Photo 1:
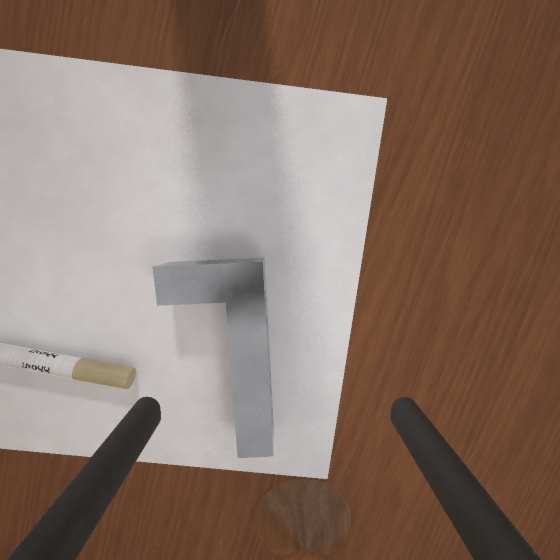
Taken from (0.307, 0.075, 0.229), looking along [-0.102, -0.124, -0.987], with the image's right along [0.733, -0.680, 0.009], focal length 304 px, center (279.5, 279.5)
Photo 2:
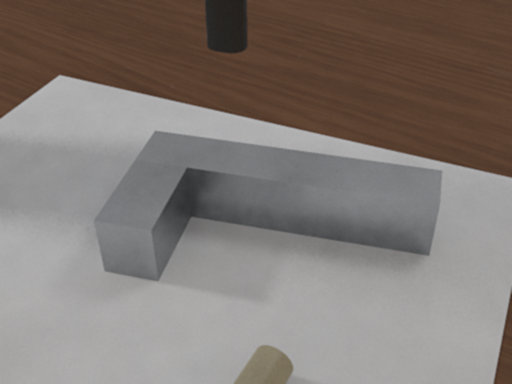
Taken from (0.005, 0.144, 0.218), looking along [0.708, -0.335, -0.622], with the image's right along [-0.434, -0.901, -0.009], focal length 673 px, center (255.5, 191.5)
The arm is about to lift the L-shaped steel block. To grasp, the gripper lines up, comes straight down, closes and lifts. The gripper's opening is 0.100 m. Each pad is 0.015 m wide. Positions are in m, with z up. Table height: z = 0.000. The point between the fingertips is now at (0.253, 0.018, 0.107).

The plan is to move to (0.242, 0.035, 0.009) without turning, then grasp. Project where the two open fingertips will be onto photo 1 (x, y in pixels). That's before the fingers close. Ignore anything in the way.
(184, 329) and (317, 330)

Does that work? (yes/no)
yes

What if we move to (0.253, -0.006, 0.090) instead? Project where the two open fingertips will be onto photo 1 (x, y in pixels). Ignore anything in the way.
(209, 424) and (408, 424)

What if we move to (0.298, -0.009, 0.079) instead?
(279, 361) and (470, 362)
